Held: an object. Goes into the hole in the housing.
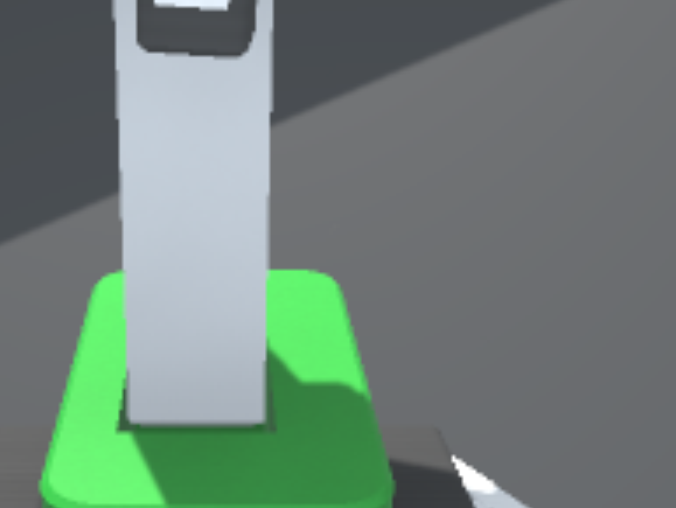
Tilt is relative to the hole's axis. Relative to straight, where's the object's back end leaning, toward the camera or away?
It's leaning toward the camera.
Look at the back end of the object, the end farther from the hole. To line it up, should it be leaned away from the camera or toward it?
Away
